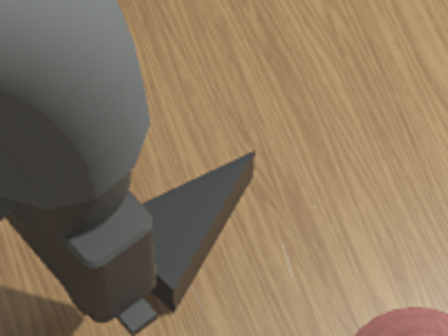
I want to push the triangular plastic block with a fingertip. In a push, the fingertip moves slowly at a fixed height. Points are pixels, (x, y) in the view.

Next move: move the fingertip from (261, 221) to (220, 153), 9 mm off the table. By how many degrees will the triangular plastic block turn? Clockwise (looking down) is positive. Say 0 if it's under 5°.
-30
